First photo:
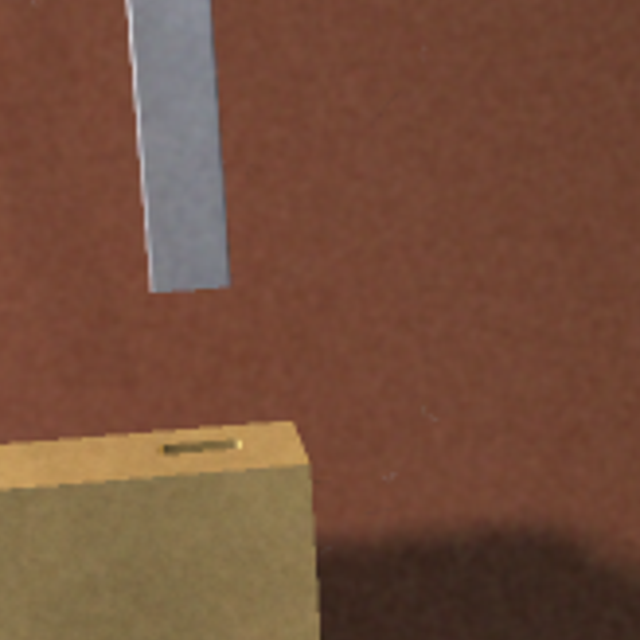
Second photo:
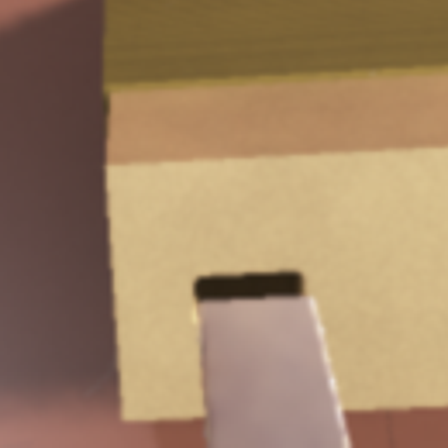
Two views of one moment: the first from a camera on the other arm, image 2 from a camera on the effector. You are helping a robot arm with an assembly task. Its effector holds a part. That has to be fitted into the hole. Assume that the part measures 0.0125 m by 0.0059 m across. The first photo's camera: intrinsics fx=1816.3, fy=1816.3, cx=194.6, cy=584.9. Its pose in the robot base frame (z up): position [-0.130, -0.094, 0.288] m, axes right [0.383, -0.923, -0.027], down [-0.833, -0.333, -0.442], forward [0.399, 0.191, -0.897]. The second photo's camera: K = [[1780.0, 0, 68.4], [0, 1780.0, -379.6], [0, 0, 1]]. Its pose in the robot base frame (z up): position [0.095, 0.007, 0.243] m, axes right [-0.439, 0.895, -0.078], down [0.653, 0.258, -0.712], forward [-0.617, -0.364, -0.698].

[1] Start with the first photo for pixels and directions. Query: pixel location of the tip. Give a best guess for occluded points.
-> [190, 287]
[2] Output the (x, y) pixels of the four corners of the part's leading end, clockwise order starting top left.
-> [150, 287], [230, 281], [232, 286], [150, 293]
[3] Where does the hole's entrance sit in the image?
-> [200, 446]
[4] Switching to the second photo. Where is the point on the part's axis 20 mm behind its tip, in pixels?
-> [270, 413]
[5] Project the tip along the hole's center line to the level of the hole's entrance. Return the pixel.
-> [243, 236]
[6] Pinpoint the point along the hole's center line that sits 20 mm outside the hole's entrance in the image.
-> [261, 373]
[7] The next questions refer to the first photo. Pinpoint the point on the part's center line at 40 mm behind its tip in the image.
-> [170, 15]
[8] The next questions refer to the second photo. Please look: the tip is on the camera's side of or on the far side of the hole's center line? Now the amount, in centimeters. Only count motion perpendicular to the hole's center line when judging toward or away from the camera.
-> camera's side, 0.80 cm
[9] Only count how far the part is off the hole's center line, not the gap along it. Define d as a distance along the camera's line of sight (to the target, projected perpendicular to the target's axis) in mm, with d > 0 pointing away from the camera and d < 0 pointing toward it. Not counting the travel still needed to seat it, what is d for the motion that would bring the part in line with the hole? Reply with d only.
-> 8.0
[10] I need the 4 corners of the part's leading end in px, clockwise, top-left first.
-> [196, 302], [314, 296], [318, 352], [200, 358]
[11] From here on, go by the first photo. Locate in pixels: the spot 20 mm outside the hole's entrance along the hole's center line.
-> [190, 324]
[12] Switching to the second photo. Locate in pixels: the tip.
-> [257, 327]
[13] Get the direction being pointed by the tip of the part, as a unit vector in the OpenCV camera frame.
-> [0.04, -0.01, 1.00]
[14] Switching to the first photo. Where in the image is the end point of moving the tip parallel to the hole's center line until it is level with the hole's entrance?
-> [204, 458]
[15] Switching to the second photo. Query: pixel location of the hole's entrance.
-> [250, 301]
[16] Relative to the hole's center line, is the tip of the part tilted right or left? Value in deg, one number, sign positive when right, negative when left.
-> 0.0
